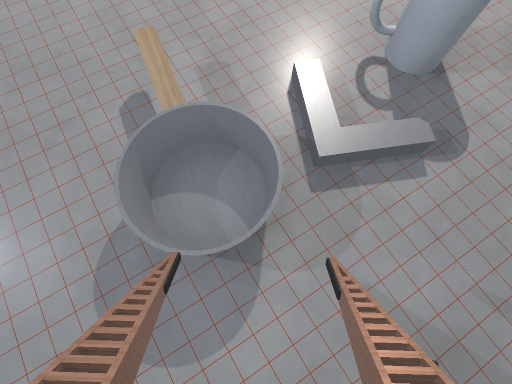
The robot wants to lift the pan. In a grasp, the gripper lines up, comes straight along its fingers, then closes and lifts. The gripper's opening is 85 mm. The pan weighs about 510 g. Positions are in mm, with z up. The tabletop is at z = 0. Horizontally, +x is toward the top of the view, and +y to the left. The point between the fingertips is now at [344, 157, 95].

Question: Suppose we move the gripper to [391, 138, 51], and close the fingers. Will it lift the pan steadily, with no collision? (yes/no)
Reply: no

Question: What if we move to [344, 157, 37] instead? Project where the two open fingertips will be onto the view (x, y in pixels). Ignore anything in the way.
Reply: [198, 265] and [307, 268]

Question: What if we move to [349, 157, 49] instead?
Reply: [196, 256] and [309, 260]

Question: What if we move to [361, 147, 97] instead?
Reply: [198, 226] and [340, 231]

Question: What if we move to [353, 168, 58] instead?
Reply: [178, 250] and [296, 254]

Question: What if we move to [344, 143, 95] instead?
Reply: [204, 257] and [349, 262]

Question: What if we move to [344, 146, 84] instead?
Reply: [201, 258] and [337, 262]

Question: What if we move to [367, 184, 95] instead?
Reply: [139, 218] and [278, 223]

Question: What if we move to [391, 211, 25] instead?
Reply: [143, 211] and [239, 214]
